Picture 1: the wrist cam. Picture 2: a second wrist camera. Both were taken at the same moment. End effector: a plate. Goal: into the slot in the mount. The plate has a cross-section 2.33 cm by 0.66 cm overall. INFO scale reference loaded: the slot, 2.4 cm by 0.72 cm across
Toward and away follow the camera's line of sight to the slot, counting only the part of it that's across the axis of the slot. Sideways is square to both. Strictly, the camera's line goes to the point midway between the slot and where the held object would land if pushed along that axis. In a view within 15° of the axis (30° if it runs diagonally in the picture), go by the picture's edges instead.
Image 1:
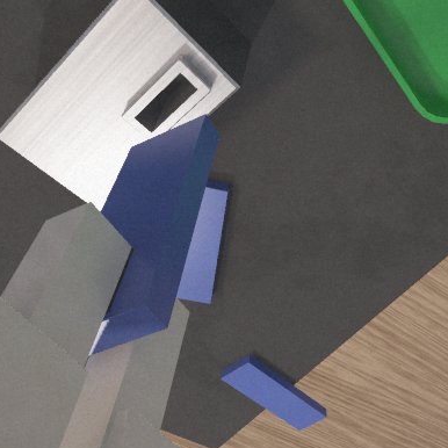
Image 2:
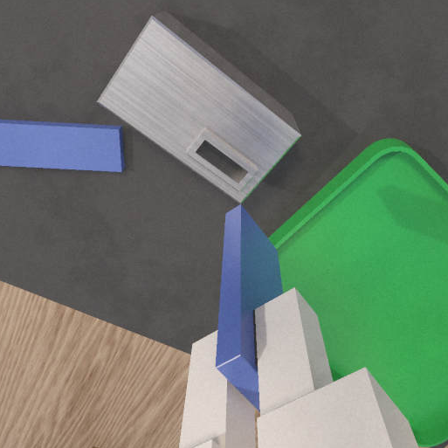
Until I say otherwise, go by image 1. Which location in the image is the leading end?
(175, 140)
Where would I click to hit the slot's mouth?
(165, 103)
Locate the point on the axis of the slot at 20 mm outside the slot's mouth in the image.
(152, 133)
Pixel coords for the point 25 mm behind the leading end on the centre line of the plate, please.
(155, 193)
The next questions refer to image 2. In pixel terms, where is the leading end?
(252, 232)
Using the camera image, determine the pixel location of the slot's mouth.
(222, 162)
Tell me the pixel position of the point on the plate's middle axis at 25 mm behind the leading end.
(253, 271)
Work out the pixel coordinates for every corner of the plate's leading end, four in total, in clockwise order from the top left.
(225, 213), (240, 203), (277, 249), (262, 258)
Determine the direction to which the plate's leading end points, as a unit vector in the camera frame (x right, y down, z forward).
[0.02, -0.46, 0.89]
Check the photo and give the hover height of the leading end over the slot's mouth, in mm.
42.6
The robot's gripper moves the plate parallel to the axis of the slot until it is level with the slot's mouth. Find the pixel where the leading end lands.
(249, 185)
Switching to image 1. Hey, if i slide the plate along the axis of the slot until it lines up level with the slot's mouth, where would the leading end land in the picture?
(200, 75)
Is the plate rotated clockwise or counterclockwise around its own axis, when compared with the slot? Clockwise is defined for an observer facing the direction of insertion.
Clockwise
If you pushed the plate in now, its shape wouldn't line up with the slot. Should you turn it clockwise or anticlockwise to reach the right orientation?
Turn it anticlockwise.
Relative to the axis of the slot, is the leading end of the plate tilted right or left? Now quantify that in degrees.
0°
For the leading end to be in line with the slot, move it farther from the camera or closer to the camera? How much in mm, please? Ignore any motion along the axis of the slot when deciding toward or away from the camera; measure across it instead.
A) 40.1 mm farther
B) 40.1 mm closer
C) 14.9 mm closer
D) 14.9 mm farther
D
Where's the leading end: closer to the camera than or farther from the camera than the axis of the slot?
Closer
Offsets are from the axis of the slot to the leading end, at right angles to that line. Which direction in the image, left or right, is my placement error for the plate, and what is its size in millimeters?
Right, 6.4 mm
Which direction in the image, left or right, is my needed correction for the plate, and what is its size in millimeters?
Left, 6.4 mm
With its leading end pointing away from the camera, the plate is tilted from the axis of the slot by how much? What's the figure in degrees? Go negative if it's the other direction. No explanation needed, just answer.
0
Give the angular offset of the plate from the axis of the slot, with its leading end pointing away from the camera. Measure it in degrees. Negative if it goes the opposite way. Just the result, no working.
0
